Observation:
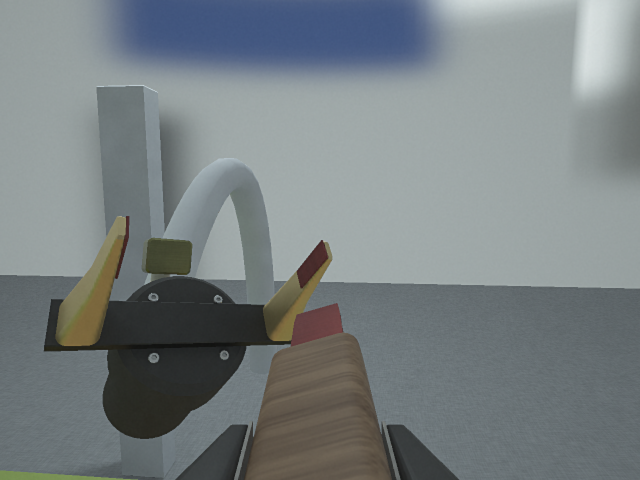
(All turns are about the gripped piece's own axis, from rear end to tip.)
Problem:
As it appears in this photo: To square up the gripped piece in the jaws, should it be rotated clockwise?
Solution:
Yes
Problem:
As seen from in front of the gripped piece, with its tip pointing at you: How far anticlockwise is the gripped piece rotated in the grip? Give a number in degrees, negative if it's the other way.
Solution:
-17
